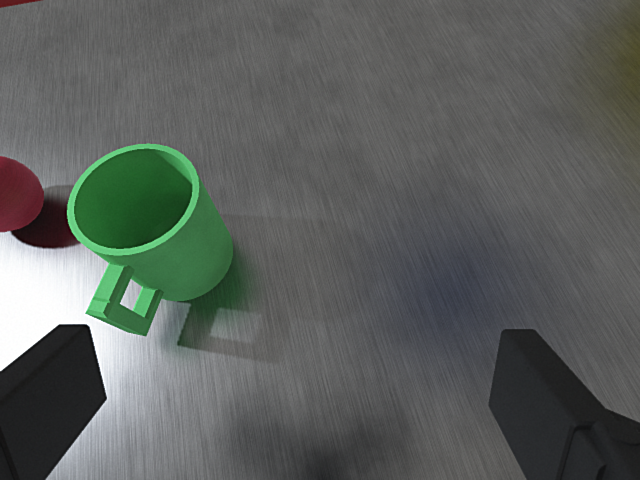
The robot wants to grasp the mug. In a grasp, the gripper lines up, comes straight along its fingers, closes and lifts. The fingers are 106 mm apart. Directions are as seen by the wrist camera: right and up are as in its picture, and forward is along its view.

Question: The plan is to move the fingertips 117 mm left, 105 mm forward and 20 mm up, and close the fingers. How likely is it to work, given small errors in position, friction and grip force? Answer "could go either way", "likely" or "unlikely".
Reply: likely

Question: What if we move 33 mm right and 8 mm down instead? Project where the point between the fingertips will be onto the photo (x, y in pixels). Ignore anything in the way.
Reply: (415, 394)

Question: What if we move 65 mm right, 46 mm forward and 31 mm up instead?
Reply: (467, 248)

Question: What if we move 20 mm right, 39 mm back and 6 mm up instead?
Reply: (399, 404)

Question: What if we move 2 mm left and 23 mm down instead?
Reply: (286, 450)

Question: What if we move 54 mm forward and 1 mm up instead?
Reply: (302, 321)

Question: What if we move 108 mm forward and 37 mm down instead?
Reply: (307, 368)

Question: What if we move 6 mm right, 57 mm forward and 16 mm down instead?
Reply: (317, 359)
